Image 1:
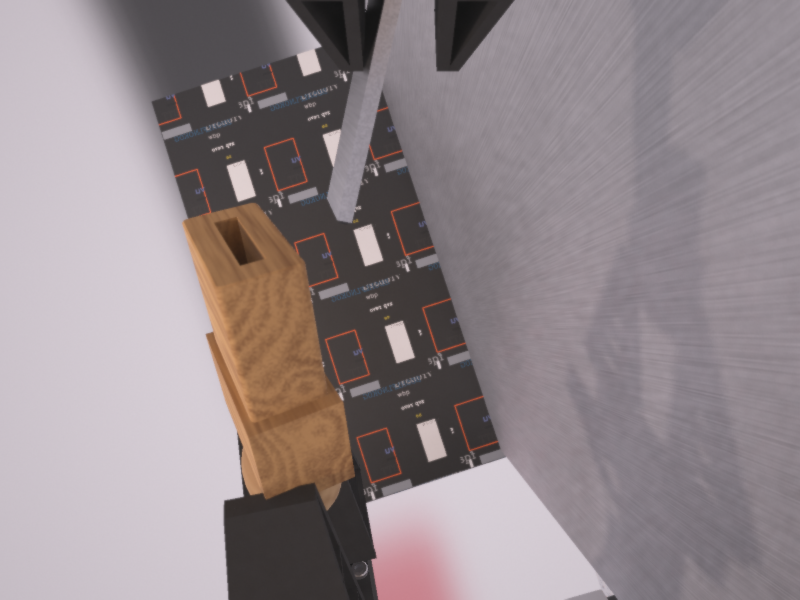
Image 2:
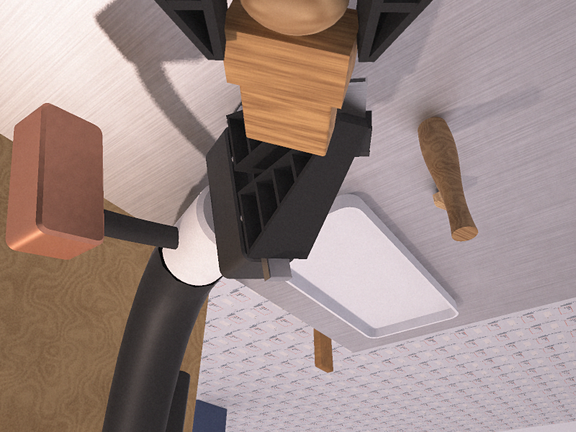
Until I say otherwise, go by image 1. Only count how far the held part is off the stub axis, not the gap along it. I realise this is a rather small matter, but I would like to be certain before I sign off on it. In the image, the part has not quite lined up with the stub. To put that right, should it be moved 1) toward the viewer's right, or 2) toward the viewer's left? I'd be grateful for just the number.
1
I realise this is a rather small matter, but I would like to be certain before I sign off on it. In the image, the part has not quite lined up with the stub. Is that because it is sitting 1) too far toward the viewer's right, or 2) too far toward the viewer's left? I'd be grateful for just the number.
2
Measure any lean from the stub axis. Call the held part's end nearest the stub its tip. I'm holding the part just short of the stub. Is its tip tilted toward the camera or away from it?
Toward the camera.
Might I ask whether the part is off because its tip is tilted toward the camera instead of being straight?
Yes
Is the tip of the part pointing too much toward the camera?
Yes
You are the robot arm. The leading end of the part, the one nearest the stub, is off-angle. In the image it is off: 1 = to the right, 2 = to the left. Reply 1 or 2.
2
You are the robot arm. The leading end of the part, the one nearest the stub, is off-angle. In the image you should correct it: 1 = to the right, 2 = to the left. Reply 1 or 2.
1
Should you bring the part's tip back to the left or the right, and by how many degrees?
The right, 19°
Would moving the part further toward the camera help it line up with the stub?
No
